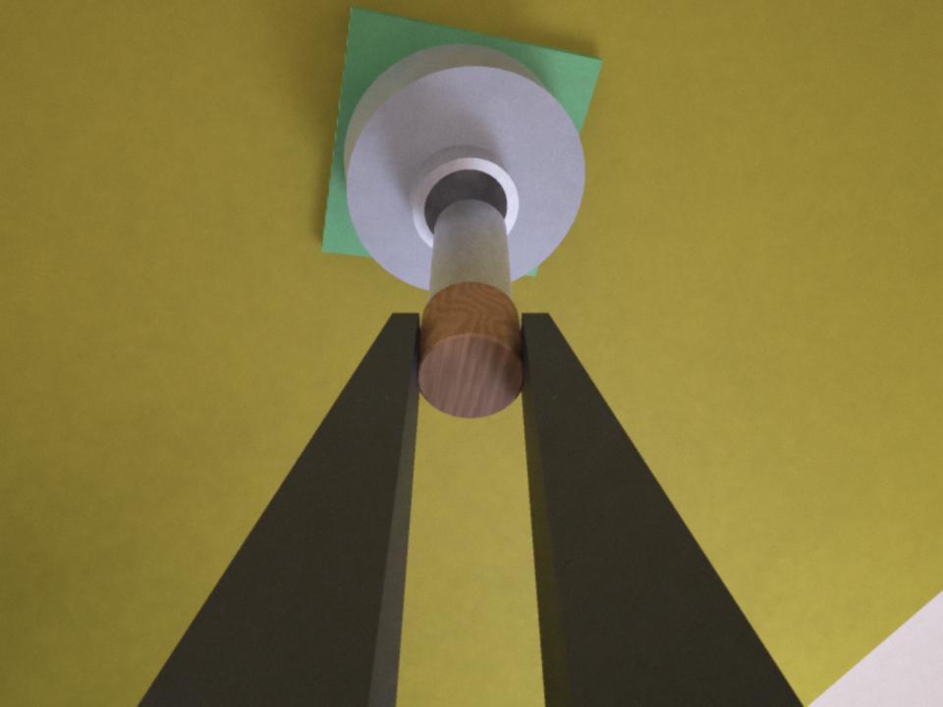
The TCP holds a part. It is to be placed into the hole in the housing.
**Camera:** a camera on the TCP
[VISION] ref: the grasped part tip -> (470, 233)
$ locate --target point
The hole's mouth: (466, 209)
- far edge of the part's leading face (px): (481, 263)
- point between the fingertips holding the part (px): (470, 336)
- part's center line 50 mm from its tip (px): (470, 342)
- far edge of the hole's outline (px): (479, 244)
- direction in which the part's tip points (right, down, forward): [0.00, -0.59, 0.81]
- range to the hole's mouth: 19.4 cm
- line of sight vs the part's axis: 27.0°
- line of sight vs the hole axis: 27.1°
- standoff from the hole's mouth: 0.0018 m
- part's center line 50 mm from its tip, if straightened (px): (511, 341)
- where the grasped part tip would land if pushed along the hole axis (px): (469, 230)
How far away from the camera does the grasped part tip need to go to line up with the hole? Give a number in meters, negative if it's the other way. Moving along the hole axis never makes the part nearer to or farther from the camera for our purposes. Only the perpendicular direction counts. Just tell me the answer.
-0.0060
